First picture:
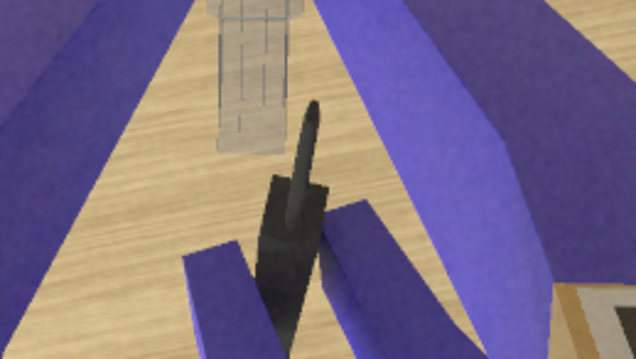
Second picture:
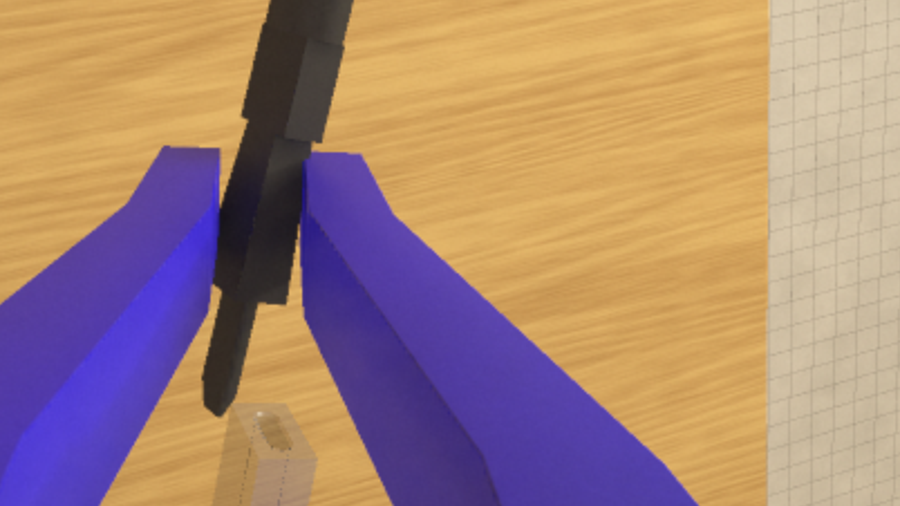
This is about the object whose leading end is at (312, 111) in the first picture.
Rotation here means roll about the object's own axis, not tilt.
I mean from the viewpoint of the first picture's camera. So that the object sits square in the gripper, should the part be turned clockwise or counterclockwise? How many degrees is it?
Counterclockwise, 28 deg
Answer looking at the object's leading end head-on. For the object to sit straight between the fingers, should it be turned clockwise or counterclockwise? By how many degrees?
Counterclockwise, 28 deg
